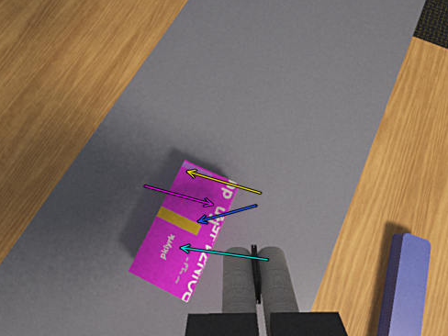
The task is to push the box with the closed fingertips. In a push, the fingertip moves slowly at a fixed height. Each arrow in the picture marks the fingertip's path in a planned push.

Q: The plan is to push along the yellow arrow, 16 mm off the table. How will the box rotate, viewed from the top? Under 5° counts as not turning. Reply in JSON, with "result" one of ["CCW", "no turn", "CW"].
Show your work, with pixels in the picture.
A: The push goes from [260, 193] to [187, 171].
In the picture, it goes mostly left.
The center of mass is at [188, 226].
The push's line passes above the center of mass.
Pushing left, above the center of mass, turns it counterclockwise.
Answer: {"result": "CCW"}
